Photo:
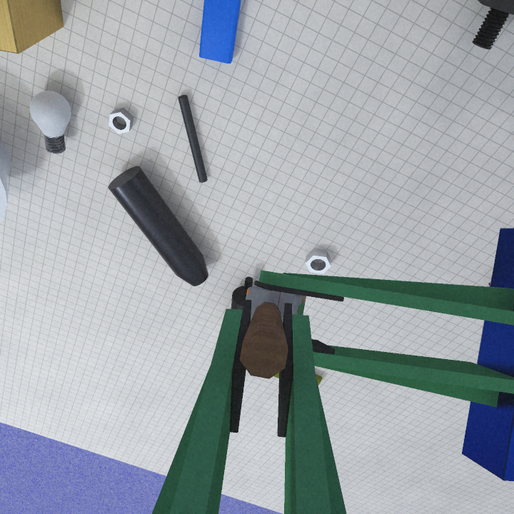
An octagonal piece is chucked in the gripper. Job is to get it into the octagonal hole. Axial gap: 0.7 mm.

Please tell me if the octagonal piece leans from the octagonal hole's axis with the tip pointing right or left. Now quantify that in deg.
left, 9°

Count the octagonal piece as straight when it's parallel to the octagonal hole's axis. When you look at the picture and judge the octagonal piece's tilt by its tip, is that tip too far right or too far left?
The tip is too far left.

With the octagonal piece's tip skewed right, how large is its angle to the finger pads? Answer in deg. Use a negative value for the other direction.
0

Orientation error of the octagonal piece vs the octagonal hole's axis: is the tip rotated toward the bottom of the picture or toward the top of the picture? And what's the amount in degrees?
up, 1°
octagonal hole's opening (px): (267, 315)
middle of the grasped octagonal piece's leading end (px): (267, 315)
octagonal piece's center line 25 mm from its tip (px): (266, 323)
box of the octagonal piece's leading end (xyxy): [254, 302, 279, 328]
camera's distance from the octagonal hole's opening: 15.7 cm
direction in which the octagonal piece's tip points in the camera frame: [0.04, 0.03, 1.00]
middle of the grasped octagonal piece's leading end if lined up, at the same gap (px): (267, 315)
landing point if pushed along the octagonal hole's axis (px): (267, 315)
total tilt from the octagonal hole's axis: 9°
